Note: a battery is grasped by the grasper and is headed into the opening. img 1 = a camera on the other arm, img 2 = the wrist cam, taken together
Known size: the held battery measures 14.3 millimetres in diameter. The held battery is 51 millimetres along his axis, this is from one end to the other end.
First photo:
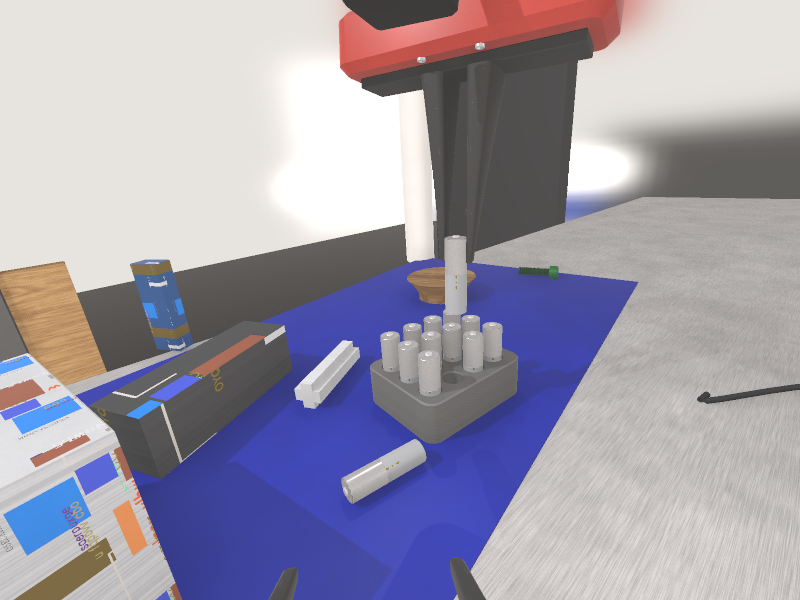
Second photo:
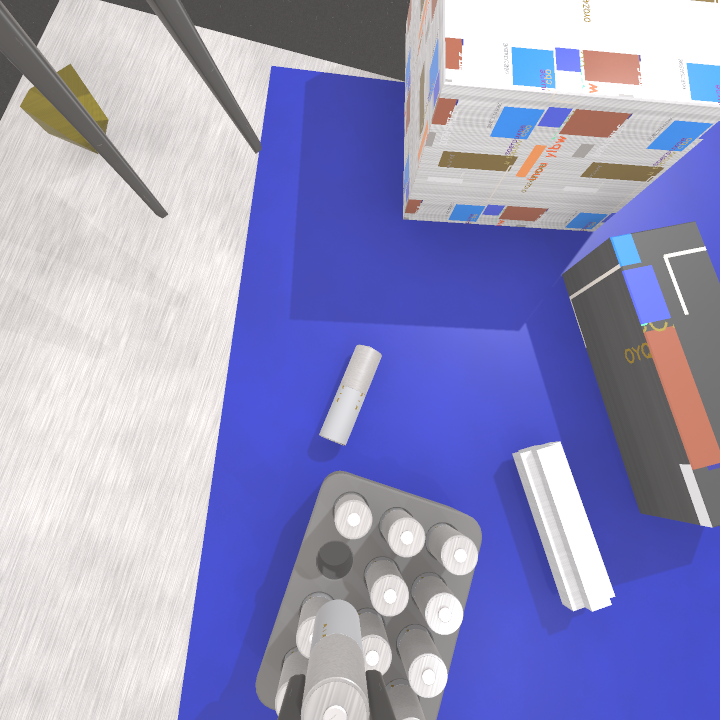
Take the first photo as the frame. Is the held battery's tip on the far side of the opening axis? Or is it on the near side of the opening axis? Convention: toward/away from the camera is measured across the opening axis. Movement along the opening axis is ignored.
far side
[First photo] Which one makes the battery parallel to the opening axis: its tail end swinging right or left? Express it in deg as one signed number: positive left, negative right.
1
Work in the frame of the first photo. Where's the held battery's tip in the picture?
(455, 311)
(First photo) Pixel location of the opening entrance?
(452, 377)
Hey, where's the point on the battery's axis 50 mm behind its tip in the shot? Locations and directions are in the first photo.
(455, 237)
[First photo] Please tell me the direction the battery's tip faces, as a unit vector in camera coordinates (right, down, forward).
[0.05, 0.94, 0.35]
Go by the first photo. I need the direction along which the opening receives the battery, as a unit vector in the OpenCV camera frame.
[0.07, 0.94, 0.34]
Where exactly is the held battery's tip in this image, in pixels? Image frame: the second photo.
(337, 623)
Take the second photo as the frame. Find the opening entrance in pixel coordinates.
(335, 560)
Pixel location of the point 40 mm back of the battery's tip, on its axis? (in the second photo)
(335, 690)
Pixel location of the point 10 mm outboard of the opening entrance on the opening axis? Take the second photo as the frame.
(335, 566)
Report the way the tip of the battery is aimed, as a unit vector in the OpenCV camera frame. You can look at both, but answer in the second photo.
[-0.05, 0.20, 0.98]
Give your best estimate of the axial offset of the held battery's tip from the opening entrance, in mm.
46.9 mm
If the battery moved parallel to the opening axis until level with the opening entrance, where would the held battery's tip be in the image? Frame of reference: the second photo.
(336, 581)
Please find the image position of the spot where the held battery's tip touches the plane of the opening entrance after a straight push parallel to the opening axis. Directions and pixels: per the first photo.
(457, 371)
